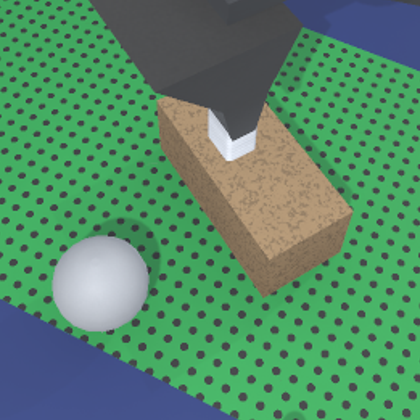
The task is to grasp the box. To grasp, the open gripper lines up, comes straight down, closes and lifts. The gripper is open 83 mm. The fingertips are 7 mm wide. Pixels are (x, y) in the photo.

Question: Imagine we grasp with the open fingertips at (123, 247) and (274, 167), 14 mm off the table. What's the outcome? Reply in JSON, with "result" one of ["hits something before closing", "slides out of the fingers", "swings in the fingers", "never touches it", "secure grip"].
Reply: {"result": "hits something before closing"}
